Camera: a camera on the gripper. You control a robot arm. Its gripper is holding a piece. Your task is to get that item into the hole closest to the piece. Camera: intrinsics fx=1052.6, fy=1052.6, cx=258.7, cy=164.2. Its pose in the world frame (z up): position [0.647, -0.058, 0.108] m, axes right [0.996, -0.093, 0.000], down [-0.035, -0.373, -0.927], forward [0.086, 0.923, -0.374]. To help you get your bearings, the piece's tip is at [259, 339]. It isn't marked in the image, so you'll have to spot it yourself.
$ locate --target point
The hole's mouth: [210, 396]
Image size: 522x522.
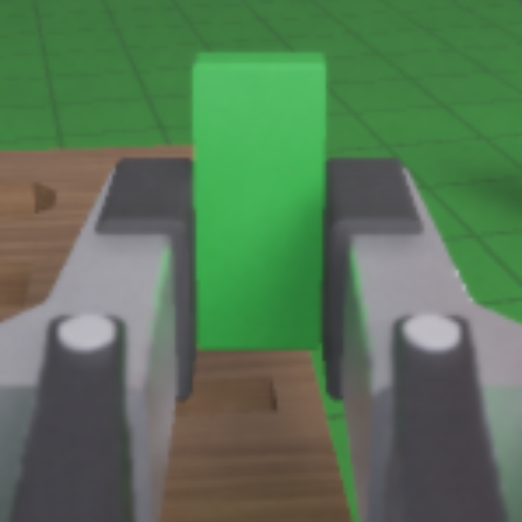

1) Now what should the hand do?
Twist the piece 5° counterclockwise, as seen from its rear end. Move the piece 6.5 mm left and 4.5 mm away from the camera. Then push it straight in.
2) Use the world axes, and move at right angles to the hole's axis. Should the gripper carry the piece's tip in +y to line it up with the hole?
yes
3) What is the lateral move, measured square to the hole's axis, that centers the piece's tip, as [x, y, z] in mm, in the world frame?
[-6.2, 4.9, 0.0]
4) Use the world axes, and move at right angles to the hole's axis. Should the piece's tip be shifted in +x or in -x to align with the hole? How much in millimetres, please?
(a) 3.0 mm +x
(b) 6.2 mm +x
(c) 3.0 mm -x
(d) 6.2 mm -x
d
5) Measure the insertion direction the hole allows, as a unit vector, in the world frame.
[0.00, 0.00, -1.00]
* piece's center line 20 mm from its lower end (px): [259, 197]
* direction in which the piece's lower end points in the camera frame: [0.00, 0.93, 0.37]
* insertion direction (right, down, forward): [0.00, 0.93, 0.37]
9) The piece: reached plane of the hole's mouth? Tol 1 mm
no
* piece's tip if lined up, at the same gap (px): [208, 322]
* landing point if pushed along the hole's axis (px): [259, 415]
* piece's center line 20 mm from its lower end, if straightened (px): [259, 197]
